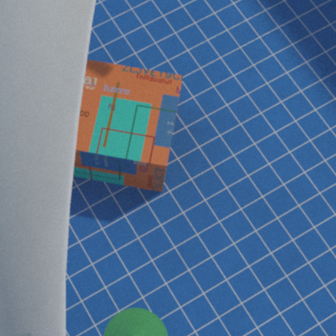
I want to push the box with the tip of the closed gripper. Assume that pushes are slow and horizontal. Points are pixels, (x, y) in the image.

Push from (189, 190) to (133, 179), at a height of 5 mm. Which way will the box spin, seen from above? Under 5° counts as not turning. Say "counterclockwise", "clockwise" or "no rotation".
clockwise
